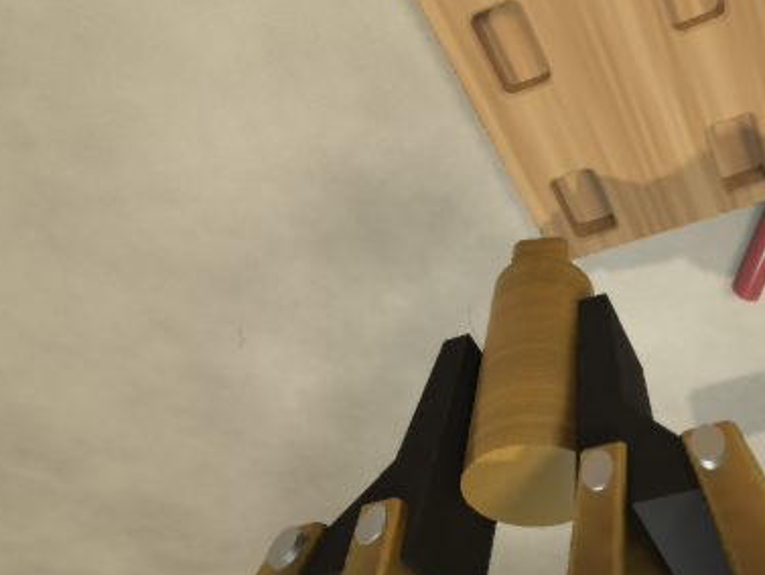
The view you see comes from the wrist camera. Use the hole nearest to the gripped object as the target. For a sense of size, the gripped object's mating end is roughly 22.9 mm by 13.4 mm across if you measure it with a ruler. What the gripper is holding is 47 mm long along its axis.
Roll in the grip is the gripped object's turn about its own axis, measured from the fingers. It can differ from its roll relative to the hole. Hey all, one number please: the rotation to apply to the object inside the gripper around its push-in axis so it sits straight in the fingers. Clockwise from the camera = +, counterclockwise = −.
-16°

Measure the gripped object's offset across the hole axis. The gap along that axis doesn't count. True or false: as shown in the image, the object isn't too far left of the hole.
False

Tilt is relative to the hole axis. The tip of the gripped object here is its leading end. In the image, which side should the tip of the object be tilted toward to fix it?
Right

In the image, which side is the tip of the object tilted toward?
Left

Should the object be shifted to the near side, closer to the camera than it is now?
Yes

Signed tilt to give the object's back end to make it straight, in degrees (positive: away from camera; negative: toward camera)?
-5°

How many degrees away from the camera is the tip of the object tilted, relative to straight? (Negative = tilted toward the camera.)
-5°

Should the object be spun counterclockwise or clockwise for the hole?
Counterclockwise

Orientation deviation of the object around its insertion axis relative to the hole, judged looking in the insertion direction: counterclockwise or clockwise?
clockwise
